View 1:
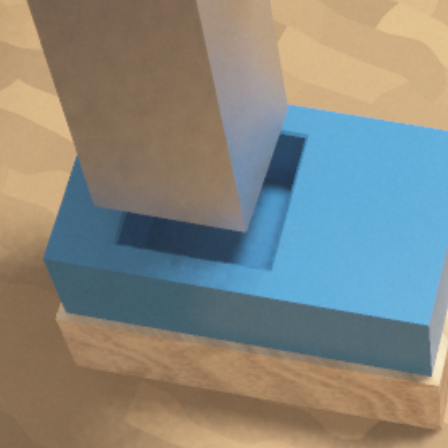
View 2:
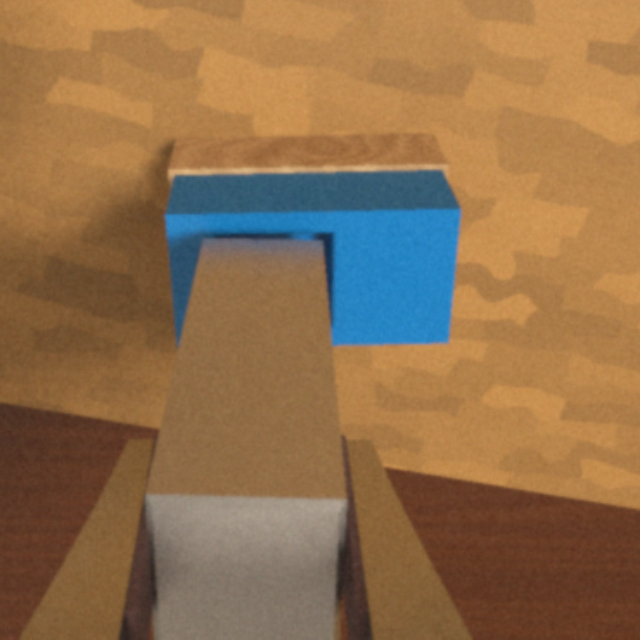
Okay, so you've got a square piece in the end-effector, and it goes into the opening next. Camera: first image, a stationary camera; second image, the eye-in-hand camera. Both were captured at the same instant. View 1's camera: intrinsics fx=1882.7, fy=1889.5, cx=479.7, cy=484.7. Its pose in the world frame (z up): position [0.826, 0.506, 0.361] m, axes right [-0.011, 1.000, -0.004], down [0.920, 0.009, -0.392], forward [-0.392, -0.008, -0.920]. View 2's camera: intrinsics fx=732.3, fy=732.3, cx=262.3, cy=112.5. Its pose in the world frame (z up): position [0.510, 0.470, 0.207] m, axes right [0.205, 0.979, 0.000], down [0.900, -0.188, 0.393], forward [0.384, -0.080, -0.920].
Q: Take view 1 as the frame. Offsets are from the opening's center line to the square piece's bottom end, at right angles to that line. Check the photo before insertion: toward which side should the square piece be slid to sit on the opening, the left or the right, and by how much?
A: The right, 2 mm

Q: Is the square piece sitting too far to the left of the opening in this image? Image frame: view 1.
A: Yes

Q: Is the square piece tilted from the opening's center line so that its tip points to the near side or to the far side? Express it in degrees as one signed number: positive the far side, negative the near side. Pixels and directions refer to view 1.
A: -5

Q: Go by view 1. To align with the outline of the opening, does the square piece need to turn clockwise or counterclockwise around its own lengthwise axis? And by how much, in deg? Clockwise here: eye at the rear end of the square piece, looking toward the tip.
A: Counterclockwise, 1°

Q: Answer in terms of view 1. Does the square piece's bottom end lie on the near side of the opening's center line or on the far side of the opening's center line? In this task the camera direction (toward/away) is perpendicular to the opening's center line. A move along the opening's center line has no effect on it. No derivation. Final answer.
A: Far side

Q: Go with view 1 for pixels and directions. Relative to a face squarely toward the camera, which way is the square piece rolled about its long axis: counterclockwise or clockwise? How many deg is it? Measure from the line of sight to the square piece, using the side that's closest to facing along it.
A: Clockwise, 28°

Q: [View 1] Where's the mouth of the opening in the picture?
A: x=212, y=188

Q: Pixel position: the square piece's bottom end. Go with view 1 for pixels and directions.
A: x=193, y=160

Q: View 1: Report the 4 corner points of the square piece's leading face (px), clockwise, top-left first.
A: x=146, y=93, x=281, y=116, x=242, y=230, x=103, y=205

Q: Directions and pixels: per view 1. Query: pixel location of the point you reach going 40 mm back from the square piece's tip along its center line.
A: x=159, y=18

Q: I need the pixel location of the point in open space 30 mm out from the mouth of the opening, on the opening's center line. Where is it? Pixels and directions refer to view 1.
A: x=189, y=99

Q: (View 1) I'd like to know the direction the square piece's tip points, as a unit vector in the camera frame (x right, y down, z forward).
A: [0.02, 0.47, 0.88]

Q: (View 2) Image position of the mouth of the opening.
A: x=276, y=283

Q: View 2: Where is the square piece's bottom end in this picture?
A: x=262, y=288

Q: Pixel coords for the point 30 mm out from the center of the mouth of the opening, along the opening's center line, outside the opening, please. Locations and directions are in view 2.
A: x=278, y=361

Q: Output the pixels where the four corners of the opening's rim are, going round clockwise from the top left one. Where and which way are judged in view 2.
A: x=216, y=236, x=333, y=233, x=332, y=327, x=222, y=329

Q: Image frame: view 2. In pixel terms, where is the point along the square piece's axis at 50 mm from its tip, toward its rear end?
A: x=254, y=426

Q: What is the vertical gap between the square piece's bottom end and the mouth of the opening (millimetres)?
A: 5 mm

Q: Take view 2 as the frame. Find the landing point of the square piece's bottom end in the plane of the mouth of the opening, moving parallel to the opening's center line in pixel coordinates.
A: x=262, y=276

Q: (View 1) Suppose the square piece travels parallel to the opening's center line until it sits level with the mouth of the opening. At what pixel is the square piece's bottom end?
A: x=197, y=175

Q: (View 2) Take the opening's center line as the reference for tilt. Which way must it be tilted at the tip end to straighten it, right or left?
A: left

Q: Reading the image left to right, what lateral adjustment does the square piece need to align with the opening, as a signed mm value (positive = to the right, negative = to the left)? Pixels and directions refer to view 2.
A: +4 mm
